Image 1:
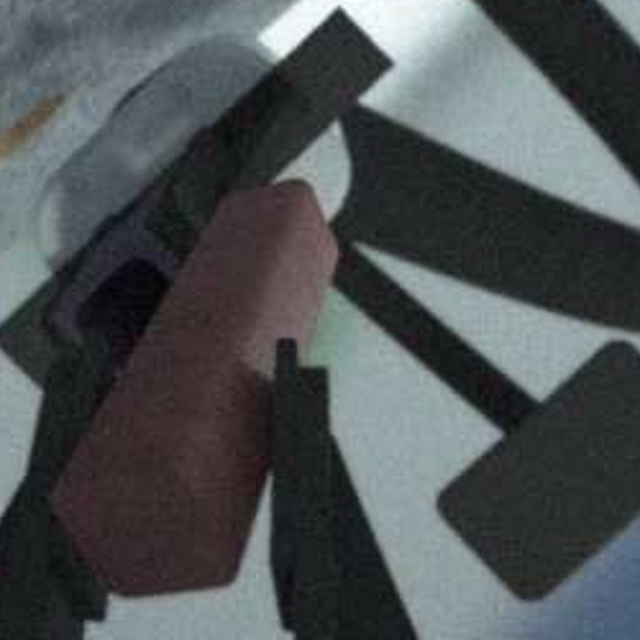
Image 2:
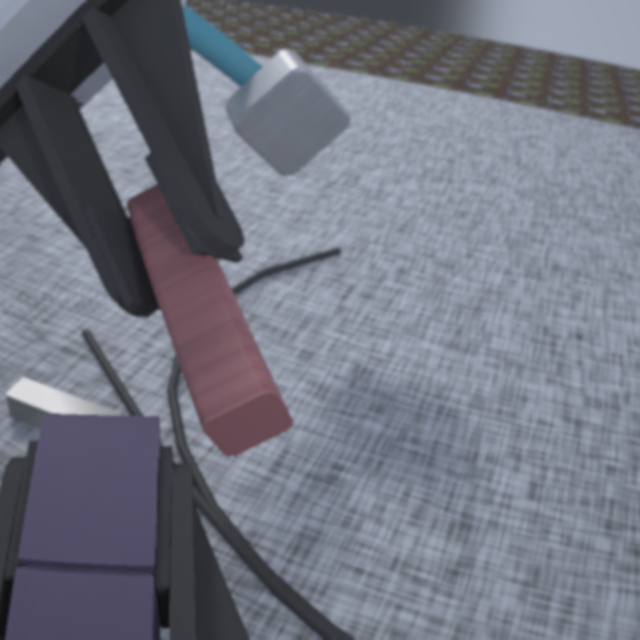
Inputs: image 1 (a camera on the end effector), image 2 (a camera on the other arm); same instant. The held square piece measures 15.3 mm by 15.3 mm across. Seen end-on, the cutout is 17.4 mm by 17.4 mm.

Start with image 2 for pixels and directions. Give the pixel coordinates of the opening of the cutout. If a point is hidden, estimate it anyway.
[106, 447]
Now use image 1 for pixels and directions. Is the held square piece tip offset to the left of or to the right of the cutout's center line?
right
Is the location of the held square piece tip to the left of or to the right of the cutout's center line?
right
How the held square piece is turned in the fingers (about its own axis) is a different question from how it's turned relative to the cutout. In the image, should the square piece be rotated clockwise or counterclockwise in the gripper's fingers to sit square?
clockwise
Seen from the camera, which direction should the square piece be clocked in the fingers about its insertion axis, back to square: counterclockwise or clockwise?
clockwise
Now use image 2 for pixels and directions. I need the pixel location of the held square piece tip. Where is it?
[249, 426]
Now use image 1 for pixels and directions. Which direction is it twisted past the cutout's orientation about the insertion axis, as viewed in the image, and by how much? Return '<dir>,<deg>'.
clockwise,24
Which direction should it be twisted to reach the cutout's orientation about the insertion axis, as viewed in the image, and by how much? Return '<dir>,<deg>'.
counterclockwise,24
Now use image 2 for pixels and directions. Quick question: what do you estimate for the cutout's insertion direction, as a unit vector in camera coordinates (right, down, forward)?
[0.04, 0.52, -0.86]
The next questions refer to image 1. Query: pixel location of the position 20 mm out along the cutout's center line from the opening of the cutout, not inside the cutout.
[122, 366]
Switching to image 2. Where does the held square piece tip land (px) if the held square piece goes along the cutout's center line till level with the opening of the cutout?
[250, 437]
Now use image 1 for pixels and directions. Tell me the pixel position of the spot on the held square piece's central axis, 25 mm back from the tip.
[244, 309]
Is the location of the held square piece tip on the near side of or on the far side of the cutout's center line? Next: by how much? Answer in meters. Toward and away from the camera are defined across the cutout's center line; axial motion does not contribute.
0.0215 m to the near side
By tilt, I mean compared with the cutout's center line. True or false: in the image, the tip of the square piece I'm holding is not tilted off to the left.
True
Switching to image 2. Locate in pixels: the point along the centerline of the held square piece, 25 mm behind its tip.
[211, 335]
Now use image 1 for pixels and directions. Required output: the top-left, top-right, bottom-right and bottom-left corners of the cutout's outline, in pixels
[64, 318], [139, 248], [219, 326], [143, 394]
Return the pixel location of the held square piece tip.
[279, 230]
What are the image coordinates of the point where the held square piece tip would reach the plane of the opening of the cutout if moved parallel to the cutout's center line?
[279, 226]
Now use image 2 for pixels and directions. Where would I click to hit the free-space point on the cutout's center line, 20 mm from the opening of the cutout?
[115, 370]
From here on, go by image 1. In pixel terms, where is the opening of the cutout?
[140, 323]
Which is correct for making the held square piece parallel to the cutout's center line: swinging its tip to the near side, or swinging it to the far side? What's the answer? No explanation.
far side
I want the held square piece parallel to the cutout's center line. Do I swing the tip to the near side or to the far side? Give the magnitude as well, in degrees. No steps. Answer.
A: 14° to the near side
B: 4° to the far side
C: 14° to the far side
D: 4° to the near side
C
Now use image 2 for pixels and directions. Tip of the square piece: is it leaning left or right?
Right.
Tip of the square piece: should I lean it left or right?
Left.
